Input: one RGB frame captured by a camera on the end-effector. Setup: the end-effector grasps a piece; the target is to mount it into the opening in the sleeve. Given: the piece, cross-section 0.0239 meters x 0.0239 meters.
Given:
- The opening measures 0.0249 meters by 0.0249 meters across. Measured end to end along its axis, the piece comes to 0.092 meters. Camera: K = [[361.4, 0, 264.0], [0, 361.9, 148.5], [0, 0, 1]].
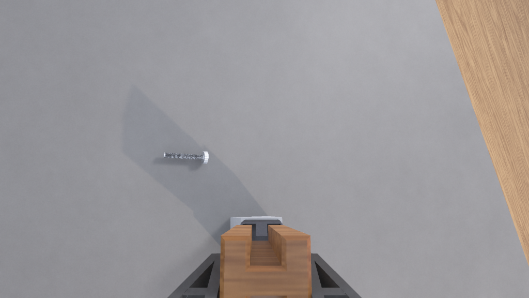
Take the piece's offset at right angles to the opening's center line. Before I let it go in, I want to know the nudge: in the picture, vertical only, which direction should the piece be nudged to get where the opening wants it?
Down
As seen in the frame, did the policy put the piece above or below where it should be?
Above
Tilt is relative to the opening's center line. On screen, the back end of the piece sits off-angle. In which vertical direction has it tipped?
Up
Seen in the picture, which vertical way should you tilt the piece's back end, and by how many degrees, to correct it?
Down, 1.6°
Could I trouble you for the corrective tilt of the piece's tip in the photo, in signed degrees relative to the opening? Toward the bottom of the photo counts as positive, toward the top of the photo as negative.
-1.6°
